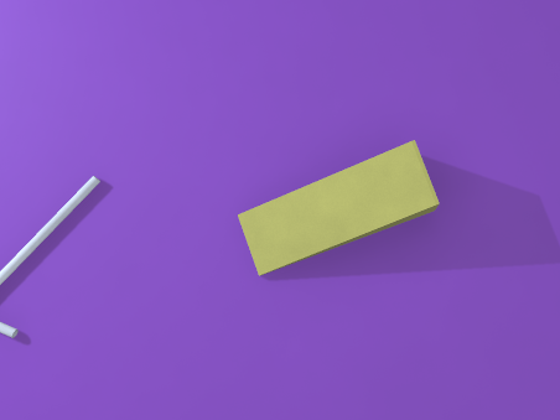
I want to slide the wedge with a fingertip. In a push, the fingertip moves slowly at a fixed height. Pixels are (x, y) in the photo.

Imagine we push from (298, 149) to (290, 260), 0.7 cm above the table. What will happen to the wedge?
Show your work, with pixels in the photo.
In the photo, it goes mostly down.
The center of mass is at (360, 201).
The push's line passes left of the center of mass.
Pushing down, left of the center of mass, turns it counterclockwise.
Answer: It slides, and turns counterclockwise by about 35° (seen from above).
